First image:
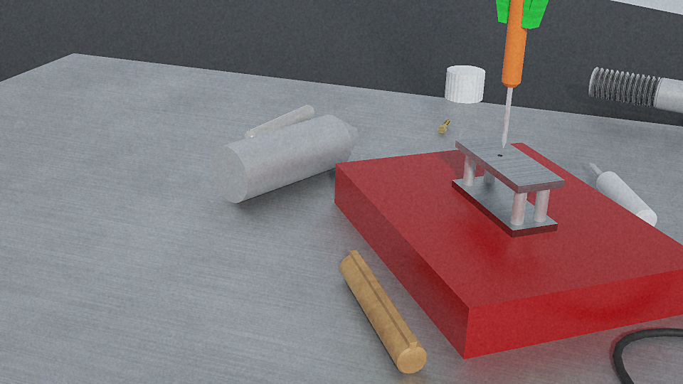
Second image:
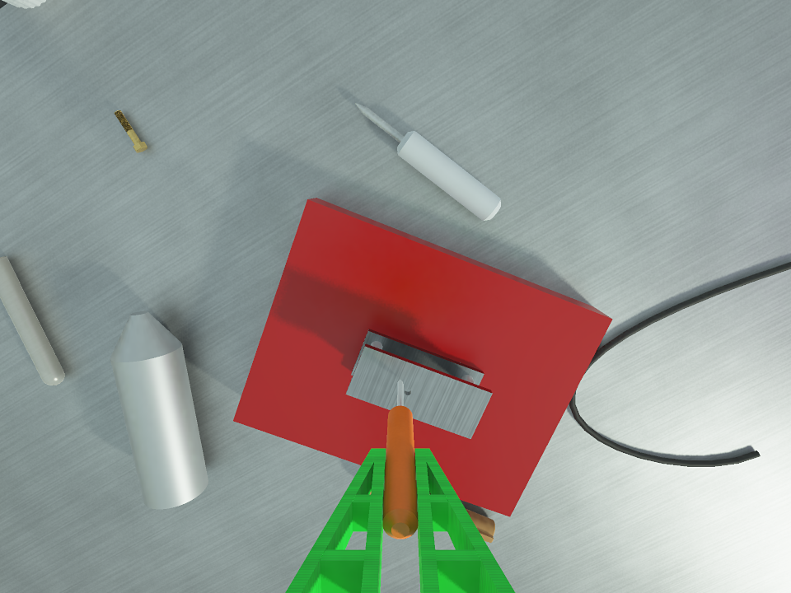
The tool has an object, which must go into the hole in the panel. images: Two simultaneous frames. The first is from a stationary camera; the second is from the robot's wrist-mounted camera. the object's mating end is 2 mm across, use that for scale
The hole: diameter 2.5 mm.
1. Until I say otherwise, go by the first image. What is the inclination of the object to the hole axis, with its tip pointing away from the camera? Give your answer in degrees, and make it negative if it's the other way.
+0.4
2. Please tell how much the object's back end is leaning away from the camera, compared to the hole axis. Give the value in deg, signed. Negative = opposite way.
-0.4
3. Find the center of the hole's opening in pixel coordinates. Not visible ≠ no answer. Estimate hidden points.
(500, 155)
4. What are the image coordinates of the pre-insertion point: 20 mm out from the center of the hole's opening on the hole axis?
(505, 109)
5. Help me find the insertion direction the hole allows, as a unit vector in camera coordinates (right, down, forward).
[-0.03, 0.91, 0.41]
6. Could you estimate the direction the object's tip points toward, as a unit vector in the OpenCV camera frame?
[-0.03, 0.91, 0.42]
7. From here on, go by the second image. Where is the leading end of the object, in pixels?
(400, 379)
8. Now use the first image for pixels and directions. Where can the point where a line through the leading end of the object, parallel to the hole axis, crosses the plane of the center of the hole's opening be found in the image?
(502, 150)
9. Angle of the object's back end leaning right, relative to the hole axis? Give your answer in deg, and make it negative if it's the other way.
0.0
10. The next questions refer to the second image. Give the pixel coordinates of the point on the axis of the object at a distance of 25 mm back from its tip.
(400, 411)
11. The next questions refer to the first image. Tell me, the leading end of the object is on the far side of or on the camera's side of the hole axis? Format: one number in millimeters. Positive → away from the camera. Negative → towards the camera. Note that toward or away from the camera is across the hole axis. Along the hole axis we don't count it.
+6
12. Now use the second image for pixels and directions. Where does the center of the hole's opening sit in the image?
(407, 392)
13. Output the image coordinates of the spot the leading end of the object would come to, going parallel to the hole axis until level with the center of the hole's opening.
(400, 378)
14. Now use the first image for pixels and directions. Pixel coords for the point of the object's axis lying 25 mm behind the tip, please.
(510, 90)
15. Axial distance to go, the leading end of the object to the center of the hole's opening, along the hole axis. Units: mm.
1 mm
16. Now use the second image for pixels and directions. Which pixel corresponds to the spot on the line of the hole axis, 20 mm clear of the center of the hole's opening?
(408, 417)
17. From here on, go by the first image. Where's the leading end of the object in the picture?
(503, 148)
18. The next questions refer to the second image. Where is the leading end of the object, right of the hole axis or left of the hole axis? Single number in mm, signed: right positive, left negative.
-3
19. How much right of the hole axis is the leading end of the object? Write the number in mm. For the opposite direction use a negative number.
-3
